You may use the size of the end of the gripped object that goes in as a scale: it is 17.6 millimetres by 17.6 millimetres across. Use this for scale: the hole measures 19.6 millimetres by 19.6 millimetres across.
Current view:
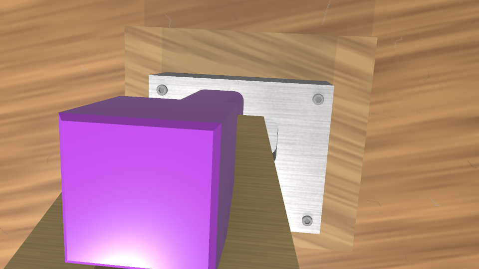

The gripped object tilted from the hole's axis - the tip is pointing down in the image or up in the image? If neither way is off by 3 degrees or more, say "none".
none

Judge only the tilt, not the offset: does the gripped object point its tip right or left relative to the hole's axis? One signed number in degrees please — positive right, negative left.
-0.1

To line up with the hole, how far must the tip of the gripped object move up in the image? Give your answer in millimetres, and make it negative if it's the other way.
-12.5
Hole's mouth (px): [252, 141]
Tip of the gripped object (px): [218, 114]
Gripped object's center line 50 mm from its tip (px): [187, 146]
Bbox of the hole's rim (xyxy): [226, 115, 278, 167]
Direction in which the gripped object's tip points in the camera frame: [0.10, -0.20, 0.97]
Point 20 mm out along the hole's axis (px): [248, 153]

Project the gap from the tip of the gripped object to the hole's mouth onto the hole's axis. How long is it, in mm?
Unclear from nearly end-on: about 11 to 28 mm. A look from the side would settle it.
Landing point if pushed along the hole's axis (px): [223, 109]
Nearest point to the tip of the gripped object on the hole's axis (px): [249, 149]
